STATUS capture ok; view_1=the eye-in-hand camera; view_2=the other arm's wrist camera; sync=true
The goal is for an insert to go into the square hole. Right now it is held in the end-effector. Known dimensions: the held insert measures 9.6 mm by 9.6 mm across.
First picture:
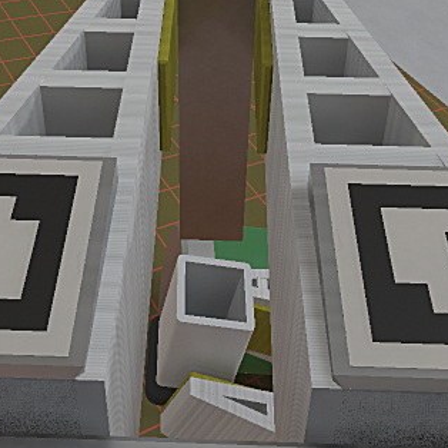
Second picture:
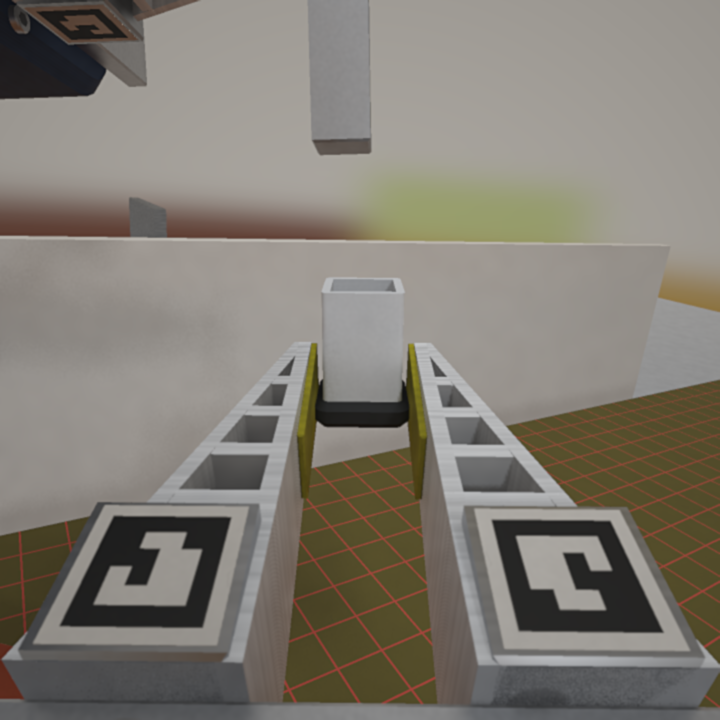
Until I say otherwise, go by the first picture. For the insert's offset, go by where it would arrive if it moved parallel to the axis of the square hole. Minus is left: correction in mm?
4 mm
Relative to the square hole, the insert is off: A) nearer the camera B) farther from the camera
A
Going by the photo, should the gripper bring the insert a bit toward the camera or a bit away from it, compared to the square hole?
A bit away from the camera, 5 mm.
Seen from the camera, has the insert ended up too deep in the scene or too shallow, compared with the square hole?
Too shallow
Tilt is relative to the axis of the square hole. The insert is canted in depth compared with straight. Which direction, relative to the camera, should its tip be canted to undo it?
Toward the camera
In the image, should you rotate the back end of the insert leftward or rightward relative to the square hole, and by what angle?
Rightward, 10.6°
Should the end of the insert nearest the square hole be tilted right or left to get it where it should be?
left
